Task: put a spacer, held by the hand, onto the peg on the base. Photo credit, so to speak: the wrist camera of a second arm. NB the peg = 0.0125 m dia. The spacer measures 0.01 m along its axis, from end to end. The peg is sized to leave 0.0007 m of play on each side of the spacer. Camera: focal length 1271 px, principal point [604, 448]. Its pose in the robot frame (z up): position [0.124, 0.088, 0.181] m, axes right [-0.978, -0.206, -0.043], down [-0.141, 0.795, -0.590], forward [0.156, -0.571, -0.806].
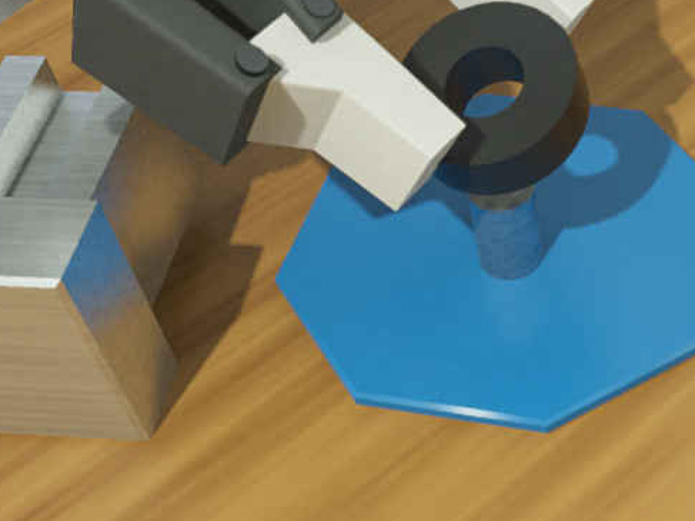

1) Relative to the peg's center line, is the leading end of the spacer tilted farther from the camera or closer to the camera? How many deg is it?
15 degrees farther
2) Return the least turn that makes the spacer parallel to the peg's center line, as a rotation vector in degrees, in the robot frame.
[18, -6, 0]
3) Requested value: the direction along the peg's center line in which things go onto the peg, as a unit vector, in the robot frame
[0.00, 0.00, -1.00]
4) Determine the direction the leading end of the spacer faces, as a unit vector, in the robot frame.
[-0.10, -0.31, -0.94]
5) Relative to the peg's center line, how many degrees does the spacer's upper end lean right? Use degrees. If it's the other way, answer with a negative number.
-12
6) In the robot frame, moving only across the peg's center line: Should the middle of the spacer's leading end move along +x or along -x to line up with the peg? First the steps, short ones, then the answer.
Move right ≈ -1.8 mm, along [-0.94, -0.34, 0.00]
Move farther from the camera ≈ -0.4 mm, along [0.34, -0.94, 0.00]
x: -1.8 × -0.94 + -0.4 × 0.34 = 1.6 mm
So: +x
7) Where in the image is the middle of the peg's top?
[500, 187]
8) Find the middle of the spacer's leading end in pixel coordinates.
[501, 115]
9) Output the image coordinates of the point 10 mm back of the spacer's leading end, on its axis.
[484, 81]
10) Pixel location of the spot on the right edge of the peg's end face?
[534, 183]
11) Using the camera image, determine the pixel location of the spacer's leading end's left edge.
[414, 137]
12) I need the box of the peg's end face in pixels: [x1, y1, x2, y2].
[467, 165, 534, 211]
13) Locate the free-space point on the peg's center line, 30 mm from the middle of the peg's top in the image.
[480, 50]
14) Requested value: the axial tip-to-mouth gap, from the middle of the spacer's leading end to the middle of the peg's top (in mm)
16.0
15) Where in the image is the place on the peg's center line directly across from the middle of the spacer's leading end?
[490, 118]
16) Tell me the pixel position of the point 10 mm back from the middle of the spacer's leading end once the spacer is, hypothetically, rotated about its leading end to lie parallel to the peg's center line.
[494, 67]
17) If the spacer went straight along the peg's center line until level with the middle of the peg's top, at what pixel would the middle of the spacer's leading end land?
[510, 185]
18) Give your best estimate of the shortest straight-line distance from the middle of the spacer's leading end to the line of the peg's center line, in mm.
1.9
